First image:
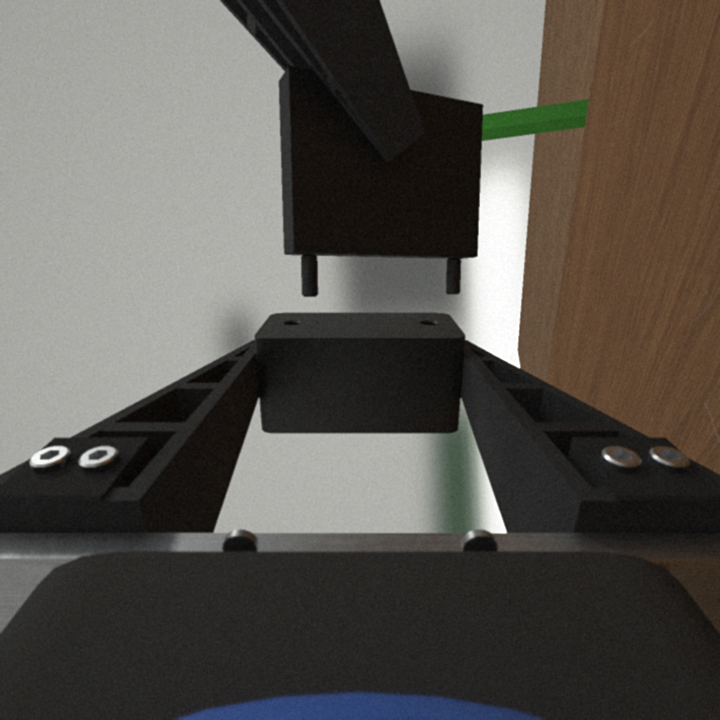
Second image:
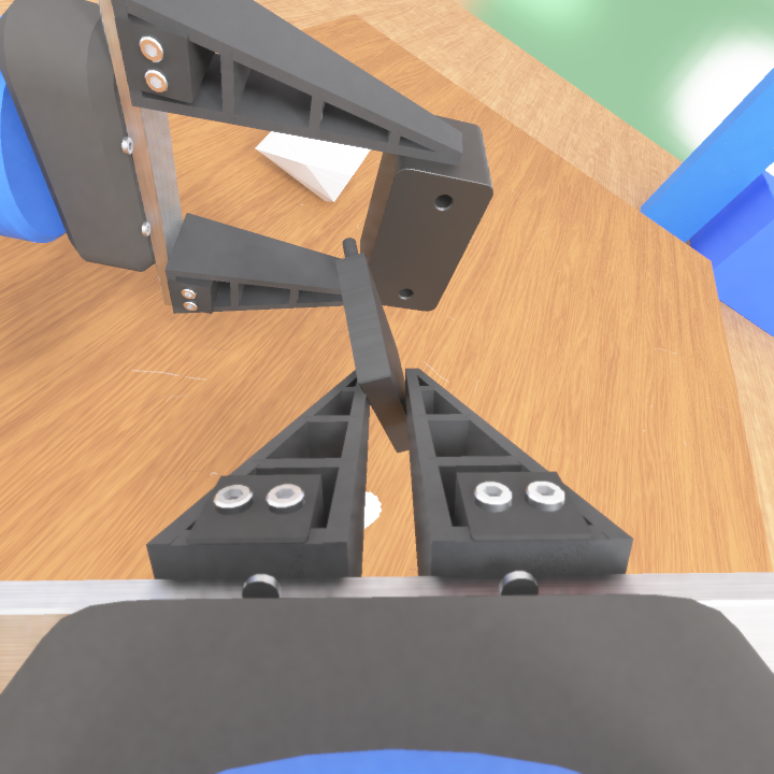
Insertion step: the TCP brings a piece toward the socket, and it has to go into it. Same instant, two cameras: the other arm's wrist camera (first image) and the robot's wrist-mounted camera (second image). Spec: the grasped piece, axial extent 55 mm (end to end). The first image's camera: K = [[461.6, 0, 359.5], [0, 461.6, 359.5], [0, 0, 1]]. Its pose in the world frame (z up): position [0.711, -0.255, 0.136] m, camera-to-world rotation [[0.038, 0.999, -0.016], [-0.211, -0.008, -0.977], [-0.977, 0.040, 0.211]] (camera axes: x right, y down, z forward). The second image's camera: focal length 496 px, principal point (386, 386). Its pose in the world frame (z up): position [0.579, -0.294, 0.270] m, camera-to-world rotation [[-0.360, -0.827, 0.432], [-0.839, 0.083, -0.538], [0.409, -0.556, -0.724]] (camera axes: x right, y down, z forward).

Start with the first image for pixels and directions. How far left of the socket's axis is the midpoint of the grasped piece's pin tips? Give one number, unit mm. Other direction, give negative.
-8.2
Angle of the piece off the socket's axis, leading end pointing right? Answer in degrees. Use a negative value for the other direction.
+0.6
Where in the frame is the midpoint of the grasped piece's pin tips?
(386, 295)
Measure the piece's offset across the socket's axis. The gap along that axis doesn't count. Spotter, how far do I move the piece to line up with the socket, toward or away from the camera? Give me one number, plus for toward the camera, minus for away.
-20.2 mm
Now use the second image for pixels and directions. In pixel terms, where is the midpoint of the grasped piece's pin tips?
(365, 286)
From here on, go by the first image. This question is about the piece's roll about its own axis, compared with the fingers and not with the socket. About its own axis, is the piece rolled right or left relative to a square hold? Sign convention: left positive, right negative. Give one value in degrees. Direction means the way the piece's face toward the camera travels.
-10.8
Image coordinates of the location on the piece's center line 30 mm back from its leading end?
(387, 188)
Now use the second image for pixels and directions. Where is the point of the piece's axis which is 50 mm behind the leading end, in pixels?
(391, 406)
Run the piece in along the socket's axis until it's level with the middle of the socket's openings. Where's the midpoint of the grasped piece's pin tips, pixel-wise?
(365, 258)
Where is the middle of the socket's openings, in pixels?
(422, 253)
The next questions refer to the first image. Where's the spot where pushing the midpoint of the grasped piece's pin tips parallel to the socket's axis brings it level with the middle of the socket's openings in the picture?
(385, 339)
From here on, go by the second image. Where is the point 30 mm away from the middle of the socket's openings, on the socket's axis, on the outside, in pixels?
(427, 316)
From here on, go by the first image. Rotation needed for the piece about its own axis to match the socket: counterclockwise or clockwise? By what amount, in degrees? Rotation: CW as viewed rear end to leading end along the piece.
clockwise, 25.1°
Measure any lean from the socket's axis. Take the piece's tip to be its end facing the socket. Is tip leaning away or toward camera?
toward
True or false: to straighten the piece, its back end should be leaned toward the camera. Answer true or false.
true
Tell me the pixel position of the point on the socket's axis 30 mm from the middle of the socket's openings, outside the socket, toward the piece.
(360, 232)
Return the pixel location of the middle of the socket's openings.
(360, 322)
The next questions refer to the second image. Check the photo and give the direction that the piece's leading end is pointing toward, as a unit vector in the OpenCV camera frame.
[-0.19, -0.87, 0.47]
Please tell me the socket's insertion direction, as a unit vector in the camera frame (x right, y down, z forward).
[-0.02, -0.86, 0.50]
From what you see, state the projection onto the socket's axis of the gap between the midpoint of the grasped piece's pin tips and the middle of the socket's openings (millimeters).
13.5 mm
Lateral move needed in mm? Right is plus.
21.7 mm
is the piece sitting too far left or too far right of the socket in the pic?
too far left
